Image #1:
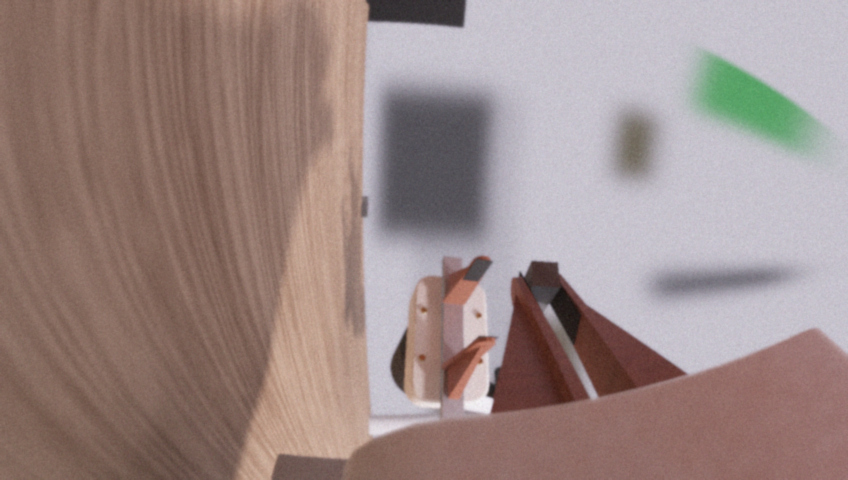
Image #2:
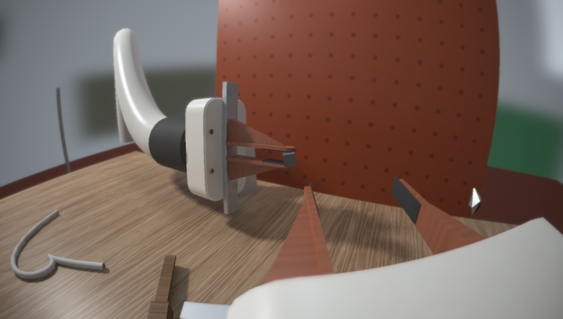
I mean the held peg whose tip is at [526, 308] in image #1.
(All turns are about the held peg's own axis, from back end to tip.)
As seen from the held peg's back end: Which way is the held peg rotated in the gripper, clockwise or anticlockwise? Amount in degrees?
Clockwise, 8.9°
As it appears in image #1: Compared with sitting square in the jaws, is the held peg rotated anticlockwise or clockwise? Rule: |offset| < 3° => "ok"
Clockwise
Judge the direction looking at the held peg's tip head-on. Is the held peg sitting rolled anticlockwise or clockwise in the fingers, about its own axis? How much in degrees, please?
Anticlockwise, 8.9°
